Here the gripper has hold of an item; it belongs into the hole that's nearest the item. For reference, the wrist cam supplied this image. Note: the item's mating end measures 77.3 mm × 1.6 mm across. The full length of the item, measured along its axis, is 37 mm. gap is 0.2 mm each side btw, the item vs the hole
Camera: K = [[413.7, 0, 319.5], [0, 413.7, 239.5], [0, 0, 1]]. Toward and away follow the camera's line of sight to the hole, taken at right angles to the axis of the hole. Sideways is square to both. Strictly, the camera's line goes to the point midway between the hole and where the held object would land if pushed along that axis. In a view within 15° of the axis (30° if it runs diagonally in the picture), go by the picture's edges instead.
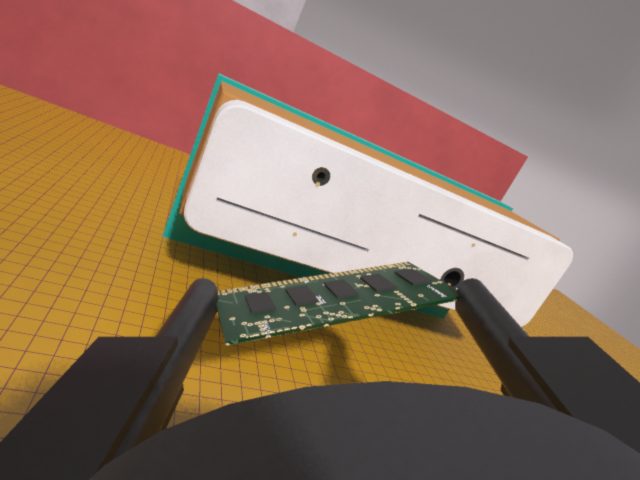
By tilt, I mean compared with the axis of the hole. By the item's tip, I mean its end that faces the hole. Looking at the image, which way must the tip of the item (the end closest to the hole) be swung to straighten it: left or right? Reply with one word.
right
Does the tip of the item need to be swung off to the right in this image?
Yes.
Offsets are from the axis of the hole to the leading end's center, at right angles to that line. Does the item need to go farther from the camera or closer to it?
Closer to the camera, by 2.8 mm.
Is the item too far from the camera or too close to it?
Too far from the camera, by 2.8 mm.
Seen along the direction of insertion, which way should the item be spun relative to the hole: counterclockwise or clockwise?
It should be spun clockwise.
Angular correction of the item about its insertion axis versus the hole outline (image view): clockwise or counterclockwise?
clockwise
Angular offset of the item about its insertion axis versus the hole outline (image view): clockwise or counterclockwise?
counterclockwise
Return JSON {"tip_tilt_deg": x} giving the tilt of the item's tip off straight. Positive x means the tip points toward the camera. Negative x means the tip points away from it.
{"tip_tilt_deg": -7}
